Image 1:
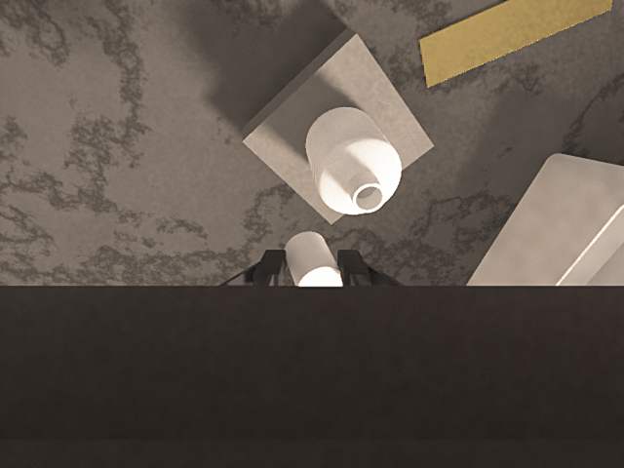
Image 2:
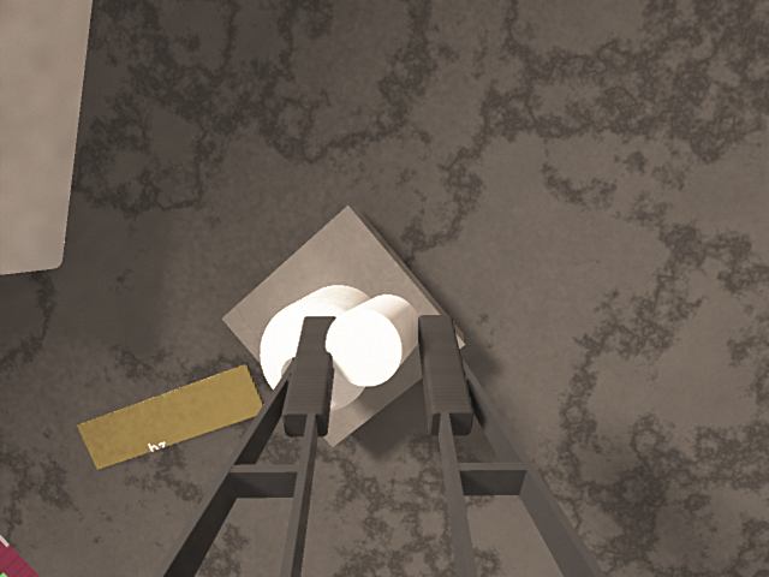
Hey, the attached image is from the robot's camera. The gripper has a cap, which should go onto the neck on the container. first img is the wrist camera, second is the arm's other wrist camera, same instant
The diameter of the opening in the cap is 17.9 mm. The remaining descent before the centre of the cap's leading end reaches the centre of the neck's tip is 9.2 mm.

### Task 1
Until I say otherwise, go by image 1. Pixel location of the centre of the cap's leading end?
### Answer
(304, 248)

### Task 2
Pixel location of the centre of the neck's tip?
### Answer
(369, 198)

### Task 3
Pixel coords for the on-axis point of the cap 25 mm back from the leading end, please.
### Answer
(320, 284)

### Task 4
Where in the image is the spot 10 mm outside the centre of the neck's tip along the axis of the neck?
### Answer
(374, 209)

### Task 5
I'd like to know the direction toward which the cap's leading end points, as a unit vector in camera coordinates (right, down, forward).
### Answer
[-0.29, -0.58, 0.76]

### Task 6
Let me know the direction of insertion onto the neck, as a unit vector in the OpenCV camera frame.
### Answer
[-0.13, -0.59, 0.79]

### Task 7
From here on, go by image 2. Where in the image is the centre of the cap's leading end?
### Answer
(389, 327)

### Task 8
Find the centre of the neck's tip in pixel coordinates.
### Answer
(299, 375)

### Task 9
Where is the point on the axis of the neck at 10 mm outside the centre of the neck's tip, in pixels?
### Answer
(290, 385)

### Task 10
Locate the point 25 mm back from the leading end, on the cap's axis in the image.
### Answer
(364, 347)

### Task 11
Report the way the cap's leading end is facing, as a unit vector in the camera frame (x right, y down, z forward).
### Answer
[0.27, -0.13, 0.95]

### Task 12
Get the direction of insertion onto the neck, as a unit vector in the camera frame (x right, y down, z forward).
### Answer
[0.12, -0.14, 0.98]

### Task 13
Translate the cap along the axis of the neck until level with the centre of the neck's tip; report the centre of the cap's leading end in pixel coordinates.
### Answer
(392, 321)

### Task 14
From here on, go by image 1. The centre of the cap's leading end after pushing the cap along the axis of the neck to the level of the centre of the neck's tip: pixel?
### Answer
(302, 237)

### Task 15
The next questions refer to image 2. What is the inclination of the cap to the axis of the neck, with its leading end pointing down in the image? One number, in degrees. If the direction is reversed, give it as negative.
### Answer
+1

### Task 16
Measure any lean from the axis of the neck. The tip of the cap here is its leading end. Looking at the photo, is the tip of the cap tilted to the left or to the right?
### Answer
To the right.

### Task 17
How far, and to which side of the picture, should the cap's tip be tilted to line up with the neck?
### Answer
9° to the left

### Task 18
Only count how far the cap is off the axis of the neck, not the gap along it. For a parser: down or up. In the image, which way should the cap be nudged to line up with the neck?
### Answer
down

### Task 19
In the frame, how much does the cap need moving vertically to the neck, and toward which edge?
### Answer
20.0 mm, toward the bottom edge
